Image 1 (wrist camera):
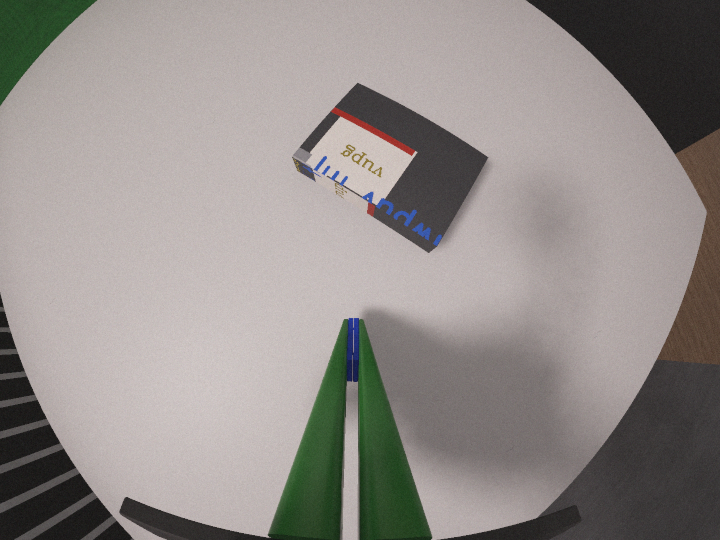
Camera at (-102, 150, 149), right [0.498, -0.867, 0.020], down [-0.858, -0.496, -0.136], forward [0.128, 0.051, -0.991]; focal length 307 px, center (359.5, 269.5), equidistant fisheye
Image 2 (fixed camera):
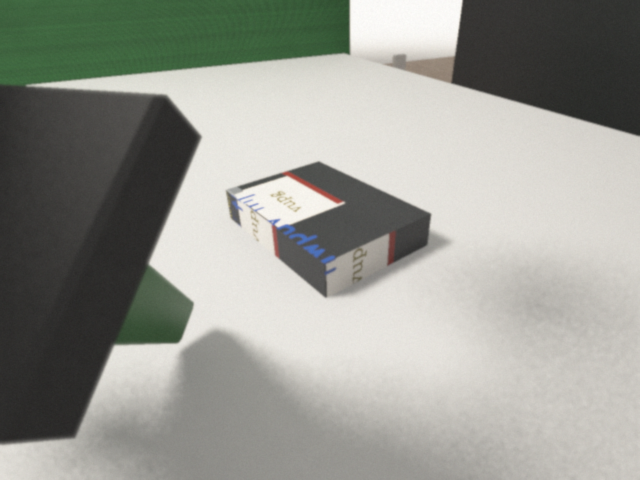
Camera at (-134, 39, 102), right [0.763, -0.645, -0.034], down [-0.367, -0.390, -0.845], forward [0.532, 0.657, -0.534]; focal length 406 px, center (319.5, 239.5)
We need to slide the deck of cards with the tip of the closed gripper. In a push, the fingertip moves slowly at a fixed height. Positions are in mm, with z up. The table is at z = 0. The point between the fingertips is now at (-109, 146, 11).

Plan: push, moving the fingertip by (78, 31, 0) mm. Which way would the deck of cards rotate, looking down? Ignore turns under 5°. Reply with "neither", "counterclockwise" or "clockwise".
clockwise

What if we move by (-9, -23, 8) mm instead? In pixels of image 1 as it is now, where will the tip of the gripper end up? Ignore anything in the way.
(390, 373)

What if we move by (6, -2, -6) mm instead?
(363, 318)
